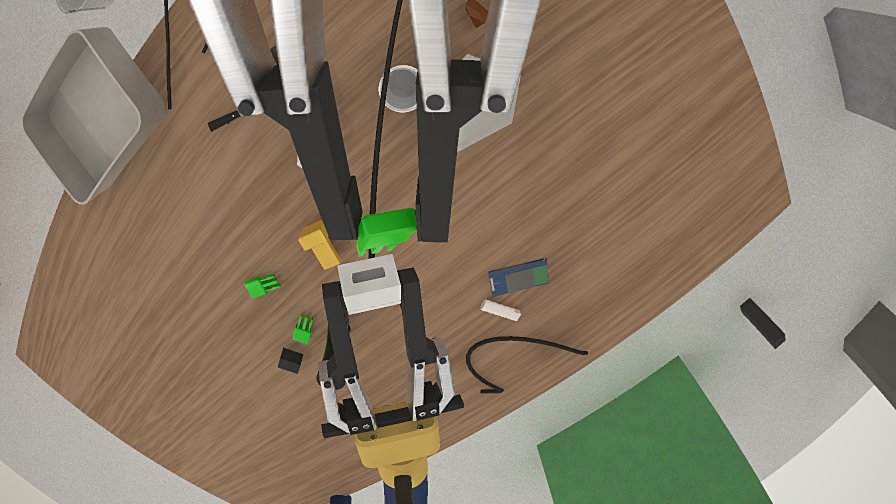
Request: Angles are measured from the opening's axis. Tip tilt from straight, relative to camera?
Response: 18° away from the camera.

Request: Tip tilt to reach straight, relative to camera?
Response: 18° toward the camera.

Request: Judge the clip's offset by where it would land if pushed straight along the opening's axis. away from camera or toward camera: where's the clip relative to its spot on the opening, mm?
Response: toward camera, 3.8 mm

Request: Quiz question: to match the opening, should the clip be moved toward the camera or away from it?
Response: Away from it

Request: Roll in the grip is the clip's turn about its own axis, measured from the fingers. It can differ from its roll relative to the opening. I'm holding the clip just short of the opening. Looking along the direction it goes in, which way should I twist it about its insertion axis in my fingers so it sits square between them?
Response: Clockwise

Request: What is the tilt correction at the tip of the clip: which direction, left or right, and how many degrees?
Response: Right, 10°

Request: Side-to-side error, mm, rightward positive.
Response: 4.3 mm
